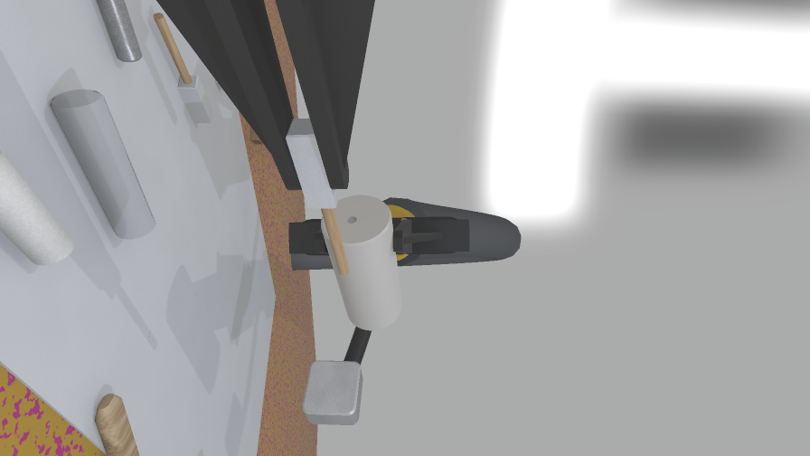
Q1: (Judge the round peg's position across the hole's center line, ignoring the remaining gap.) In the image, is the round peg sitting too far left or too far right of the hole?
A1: Left

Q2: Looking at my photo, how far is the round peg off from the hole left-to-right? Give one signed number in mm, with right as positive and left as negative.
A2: -8.4 mm

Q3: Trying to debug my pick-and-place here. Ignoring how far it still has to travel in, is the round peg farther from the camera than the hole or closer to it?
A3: Closer
